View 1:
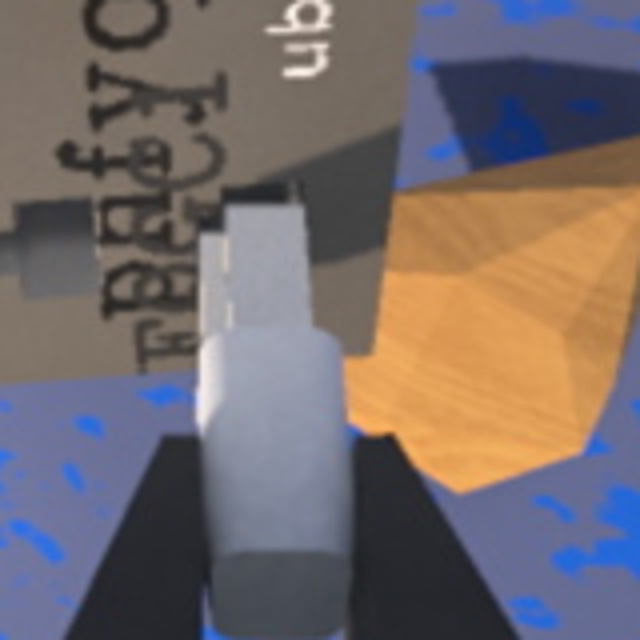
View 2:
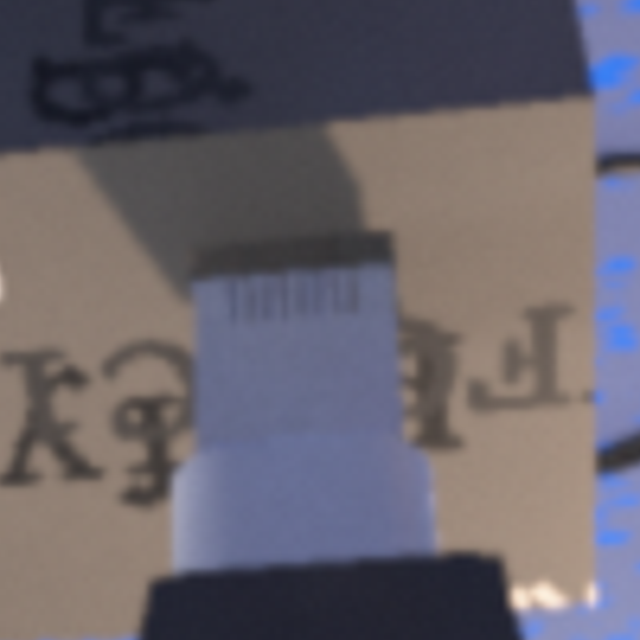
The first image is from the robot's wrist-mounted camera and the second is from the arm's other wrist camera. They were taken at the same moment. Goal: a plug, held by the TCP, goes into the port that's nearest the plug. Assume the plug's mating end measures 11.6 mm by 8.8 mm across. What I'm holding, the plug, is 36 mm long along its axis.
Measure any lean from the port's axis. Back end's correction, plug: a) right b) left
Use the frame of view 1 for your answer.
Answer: a
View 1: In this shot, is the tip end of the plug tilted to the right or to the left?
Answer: It's tilted to the right.
